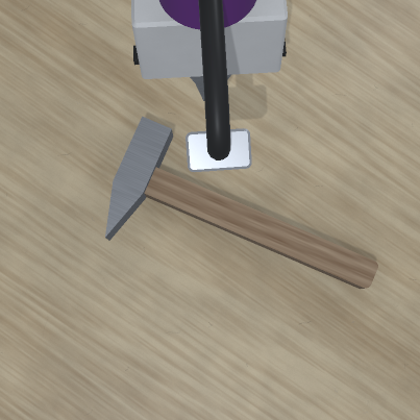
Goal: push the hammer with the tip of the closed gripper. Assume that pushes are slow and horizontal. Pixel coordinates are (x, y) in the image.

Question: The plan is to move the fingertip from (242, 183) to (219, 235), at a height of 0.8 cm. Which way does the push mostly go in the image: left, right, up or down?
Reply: down

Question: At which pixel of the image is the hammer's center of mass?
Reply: (151, 177)

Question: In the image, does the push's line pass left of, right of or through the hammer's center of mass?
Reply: Right of it

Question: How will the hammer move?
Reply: It slides, and turns clockwise by about 25° (seen from above).
